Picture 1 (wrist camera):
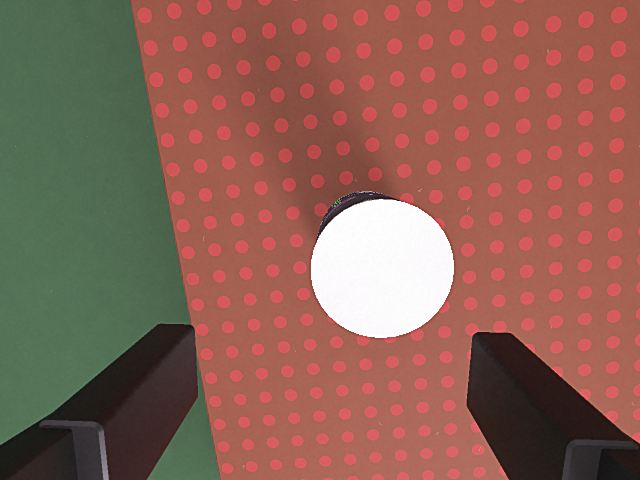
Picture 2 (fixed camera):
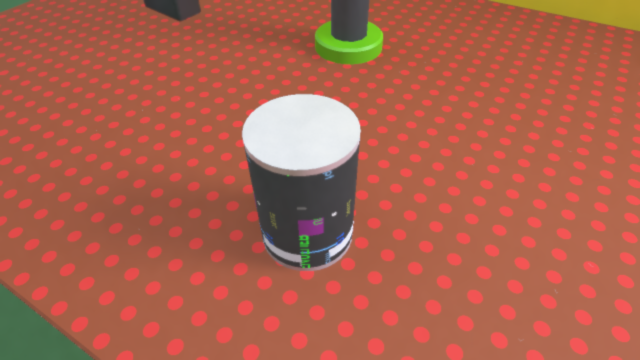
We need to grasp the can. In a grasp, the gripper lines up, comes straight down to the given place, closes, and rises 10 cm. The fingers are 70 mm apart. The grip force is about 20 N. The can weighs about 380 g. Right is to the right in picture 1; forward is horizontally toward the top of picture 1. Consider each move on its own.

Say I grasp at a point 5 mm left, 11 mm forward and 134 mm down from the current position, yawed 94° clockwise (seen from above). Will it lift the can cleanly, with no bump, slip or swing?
No.

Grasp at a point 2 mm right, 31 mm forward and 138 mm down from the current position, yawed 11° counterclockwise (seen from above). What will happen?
A finger hits the can on the way in.

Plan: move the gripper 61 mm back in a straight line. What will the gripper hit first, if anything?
Nothing

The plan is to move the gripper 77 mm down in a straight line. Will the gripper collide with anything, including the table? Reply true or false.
false
